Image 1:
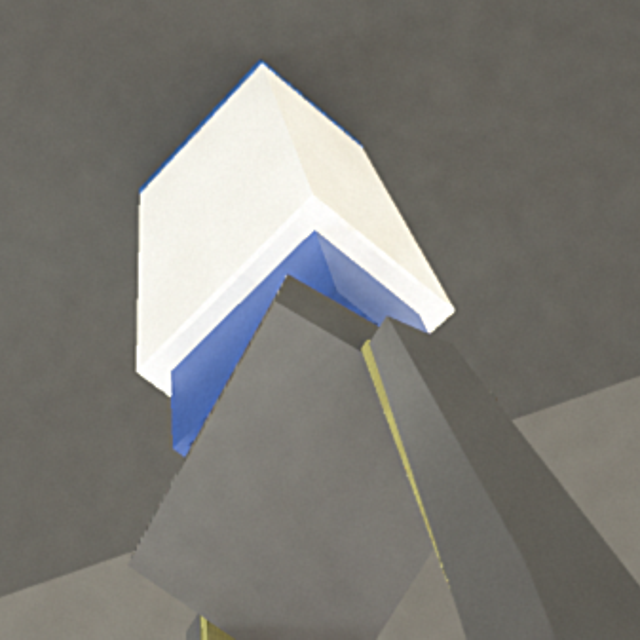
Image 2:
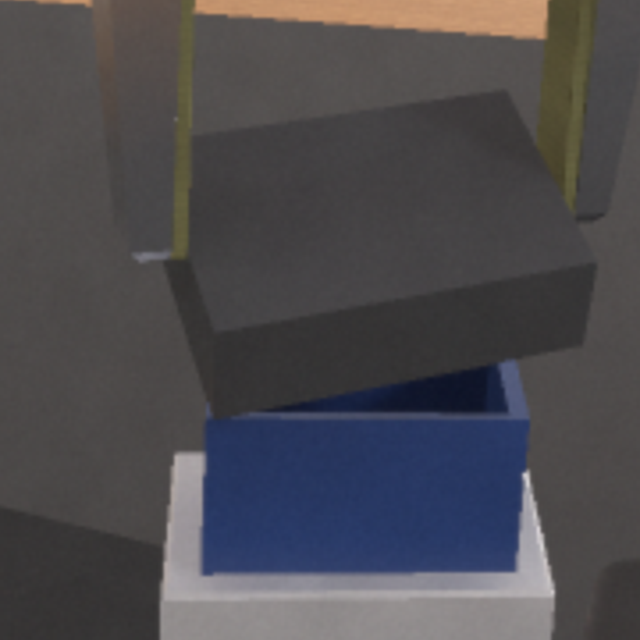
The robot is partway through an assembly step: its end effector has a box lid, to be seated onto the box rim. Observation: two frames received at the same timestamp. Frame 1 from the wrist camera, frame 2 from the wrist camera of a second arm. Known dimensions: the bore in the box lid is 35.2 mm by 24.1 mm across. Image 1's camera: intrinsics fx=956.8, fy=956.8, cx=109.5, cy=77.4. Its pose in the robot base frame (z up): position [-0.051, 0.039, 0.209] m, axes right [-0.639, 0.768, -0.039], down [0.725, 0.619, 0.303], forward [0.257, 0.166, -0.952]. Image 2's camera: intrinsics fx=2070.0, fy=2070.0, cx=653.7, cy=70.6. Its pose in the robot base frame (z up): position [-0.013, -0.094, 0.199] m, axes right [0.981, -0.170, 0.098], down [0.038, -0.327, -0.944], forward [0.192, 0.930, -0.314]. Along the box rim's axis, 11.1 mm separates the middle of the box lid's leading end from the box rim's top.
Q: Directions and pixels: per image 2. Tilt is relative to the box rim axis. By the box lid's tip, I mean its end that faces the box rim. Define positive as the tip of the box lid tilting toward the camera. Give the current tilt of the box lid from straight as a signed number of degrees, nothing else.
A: -20
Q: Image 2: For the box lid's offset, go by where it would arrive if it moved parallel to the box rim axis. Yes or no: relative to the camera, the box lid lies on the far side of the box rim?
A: No
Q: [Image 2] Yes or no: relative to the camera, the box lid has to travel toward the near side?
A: No
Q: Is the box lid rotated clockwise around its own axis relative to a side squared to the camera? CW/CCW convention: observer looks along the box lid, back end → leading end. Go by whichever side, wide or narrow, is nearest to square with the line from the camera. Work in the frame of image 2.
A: No
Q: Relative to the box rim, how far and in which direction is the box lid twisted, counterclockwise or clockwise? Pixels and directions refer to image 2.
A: It's twisted 15° counterclockwise.
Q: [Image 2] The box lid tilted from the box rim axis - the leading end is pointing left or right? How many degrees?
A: Left, 1°
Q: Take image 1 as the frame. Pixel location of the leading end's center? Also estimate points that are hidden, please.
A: [314, 457]
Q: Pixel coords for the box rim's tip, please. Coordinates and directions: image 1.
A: [312, 418]
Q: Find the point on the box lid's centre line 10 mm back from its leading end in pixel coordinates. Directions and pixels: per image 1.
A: [306, 493]
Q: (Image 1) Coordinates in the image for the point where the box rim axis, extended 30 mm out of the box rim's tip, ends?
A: [355, 589]
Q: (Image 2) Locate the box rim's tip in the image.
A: [365, 369]
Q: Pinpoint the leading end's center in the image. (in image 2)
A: [365, 288]
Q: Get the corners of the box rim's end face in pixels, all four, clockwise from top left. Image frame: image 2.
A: [211, 321], [507, 325], [529, 420], [205, 418]
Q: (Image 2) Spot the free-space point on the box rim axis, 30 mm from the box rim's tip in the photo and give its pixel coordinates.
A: [381, 115]
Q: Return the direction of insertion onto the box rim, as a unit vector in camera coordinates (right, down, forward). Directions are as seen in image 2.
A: [-0.10, 0.94, 0.31]
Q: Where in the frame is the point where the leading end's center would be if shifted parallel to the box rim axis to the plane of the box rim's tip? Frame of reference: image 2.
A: [359, 381]
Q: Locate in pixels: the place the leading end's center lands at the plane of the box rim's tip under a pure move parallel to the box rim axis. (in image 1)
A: [301, 403]
